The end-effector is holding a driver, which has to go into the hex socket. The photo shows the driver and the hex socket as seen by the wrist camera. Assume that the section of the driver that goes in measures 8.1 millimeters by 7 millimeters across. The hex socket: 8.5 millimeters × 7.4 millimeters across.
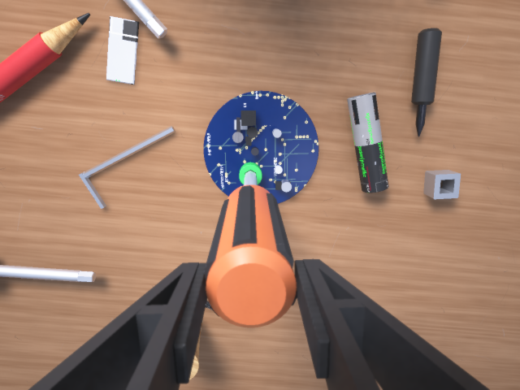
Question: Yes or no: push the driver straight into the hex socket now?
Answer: Yes. It's lined up and straight, so guide it straight in.
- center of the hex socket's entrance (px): (250, 176)
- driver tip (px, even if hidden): (250, 176)
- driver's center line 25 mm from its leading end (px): (250, 184)
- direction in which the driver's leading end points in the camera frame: [-0.03, -0.25, 0.97]
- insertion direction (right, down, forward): [-0.03, -0.25, 0.97]
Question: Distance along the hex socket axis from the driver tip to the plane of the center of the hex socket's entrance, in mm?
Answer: Hard to tell when looking along the axis: roughly 0 to 20 mm. A side view would settle it.
